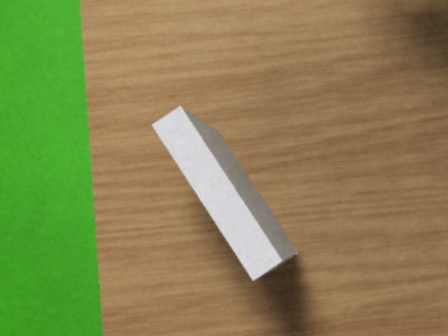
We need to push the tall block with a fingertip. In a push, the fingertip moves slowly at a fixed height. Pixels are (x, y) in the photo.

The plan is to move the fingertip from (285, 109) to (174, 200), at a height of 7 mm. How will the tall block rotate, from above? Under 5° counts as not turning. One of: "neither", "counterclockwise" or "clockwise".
counterclockwise
